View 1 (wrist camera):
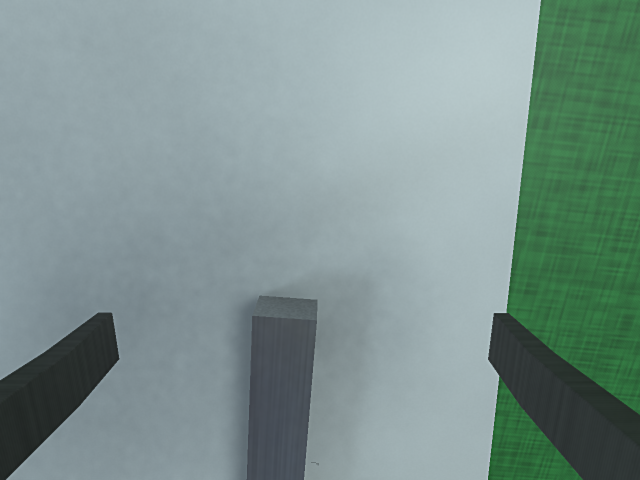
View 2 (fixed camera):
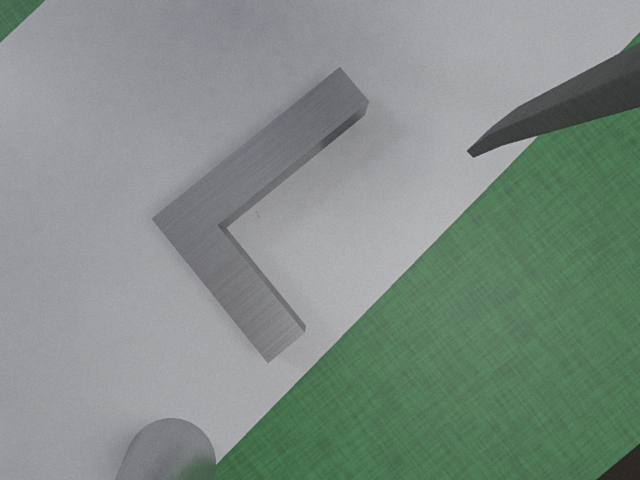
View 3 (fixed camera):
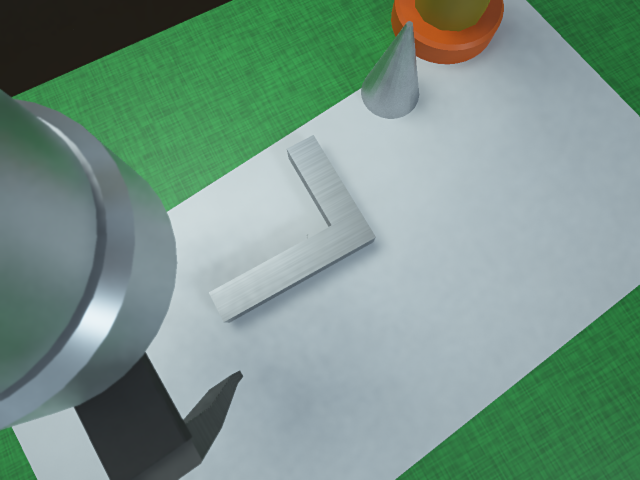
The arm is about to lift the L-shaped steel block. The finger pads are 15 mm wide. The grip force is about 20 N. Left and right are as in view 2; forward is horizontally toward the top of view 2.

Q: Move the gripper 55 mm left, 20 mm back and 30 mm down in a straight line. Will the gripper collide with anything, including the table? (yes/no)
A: no
